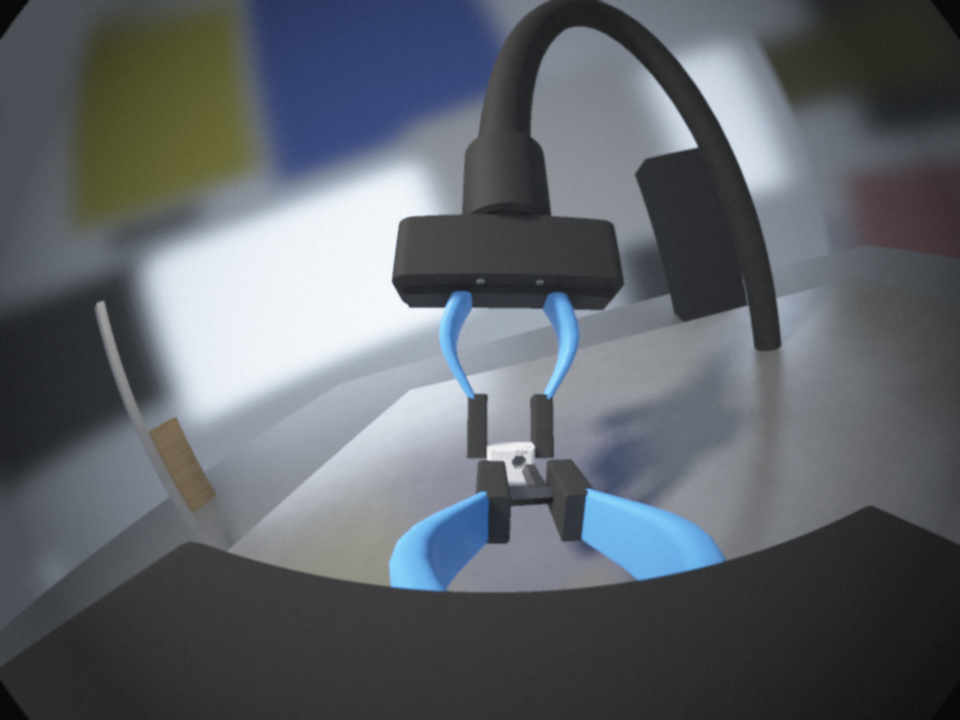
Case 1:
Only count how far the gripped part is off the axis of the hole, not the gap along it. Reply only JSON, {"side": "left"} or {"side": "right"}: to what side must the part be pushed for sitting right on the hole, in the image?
{"side": "left"}
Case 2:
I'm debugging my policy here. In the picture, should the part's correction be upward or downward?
Downward
